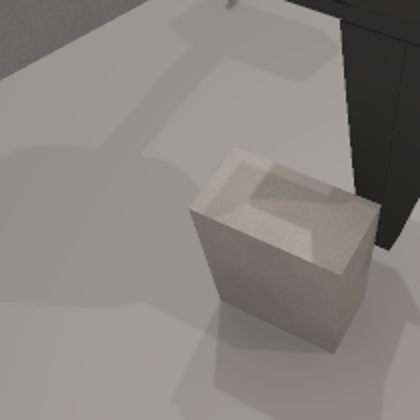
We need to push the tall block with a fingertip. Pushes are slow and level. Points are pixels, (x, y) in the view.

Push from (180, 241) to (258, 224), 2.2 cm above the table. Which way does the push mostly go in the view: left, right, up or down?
right

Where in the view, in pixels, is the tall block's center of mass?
(289, 259)

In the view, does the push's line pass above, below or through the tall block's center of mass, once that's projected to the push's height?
Above it

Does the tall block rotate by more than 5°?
Yes.
